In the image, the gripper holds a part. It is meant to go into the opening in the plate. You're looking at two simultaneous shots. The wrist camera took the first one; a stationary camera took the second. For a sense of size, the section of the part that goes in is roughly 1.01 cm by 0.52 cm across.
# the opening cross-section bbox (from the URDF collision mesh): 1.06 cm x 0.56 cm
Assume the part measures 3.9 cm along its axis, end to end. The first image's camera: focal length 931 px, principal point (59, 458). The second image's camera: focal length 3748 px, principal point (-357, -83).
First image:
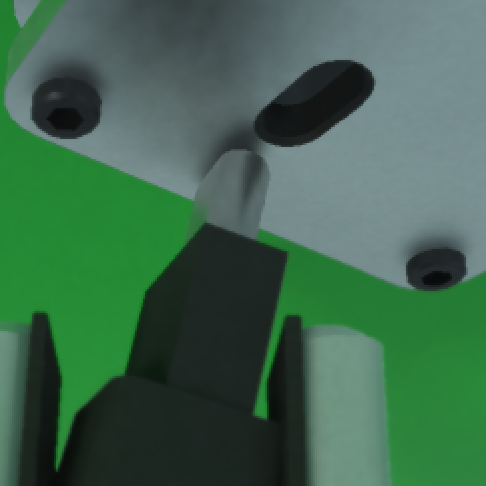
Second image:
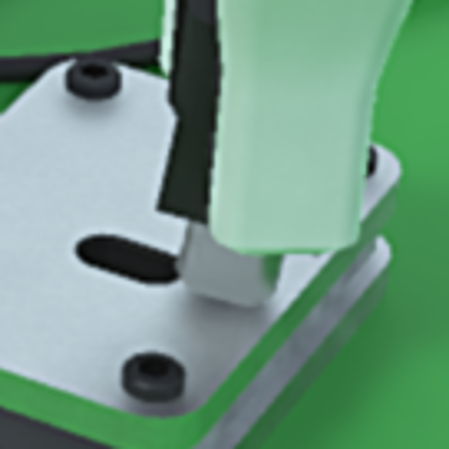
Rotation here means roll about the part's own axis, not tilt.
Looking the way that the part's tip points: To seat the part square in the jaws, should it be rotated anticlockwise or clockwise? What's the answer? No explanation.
anticlockwise

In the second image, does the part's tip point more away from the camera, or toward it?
away

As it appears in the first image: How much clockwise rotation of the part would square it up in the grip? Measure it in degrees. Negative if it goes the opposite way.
-19.0

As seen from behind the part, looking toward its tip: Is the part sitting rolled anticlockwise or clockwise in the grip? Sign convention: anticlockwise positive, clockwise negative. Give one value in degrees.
-19.0

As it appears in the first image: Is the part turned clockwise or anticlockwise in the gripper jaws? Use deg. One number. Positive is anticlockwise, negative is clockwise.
-19.0
